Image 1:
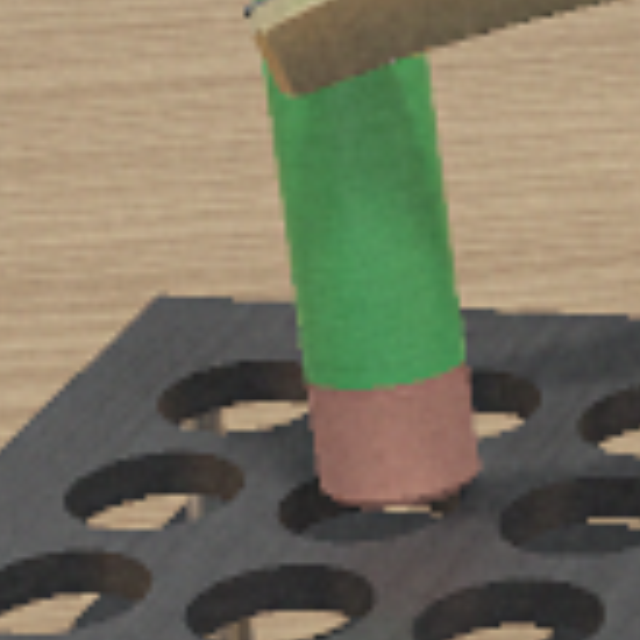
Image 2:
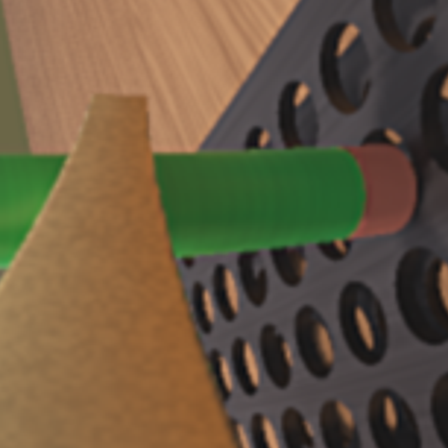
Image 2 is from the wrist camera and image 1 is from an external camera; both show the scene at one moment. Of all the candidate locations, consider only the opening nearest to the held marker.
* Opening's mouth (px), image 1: [369, 502]
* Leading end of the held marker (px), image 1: [401, 486]
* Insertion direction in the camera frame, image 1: [0.11, 0.84, 0.53]
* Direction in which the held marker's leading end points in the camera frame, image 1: [0.12, 0.90, 0.42]
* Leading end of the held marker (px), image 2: [390, 188]
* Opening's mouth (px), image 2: [384, 177]
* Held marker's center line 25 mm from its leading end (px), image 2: [263, 199]
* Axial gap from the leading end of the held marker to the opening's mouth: 1.0 mm
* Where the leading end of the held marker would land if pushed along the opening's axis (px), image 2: [394, 187]
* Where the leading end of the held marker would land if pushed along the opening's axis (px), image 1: [402, 495]

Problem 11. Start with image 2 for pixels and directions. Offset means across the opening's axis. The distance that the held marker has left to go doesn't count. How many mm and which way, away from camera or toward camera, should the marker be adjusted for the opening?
2.4 mm away from the camera.

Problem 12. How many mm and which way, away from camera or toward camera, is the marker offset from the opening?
2.4 mm toward the camera.

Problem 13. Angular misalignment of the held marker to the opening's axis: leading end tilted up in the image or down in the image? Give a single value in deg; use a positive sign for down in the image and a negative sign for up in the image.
5.0

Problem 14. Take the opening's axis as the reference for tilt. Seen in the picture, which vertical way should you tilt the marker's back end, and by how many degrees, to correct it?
Down, 5.0°

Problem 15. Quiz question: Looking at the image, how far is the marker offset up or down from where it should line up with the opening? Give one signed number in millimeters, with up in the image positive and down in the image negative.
-2.0 mm

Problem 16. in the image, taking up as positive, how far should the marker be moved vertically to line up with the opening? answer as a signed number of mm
+2.0 mm

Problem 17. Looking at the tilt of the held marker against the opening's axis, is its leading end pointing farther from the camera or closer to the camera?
Farther

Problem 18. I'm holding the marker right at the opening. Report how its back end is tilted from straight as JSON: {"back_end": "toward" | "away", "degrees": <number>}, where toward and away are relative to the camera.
{"back_end": "toward", "degrees": 5.4}

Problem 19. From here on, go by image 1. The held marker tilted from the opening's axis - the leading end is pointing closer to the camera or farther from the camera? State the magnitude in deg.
7.4 degrees closer
